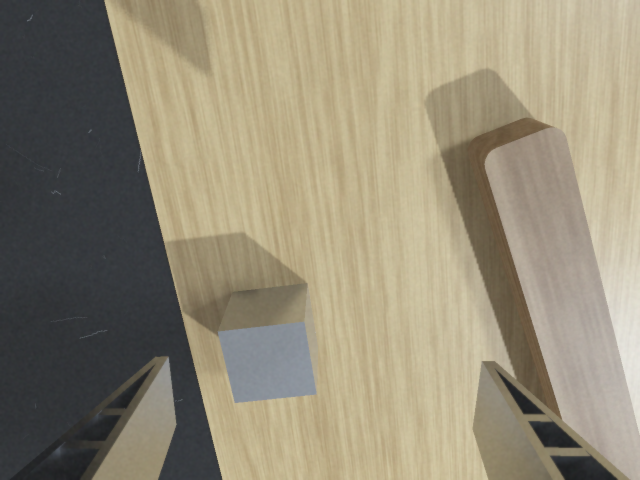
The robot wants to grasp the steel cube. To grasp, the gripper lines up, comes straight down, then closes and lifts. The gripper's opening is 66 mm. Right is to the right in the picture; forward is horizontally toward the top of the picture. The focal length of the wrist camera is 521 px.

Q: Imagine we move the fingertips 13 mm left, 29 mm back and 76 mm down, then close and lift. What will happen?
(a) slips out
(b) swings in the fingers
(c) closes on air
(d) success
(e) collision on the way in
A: d

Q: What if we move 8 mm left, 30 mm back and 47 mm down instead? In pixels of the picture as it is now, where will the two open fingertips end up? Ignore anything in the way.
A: [198, 377] and [403, 379]
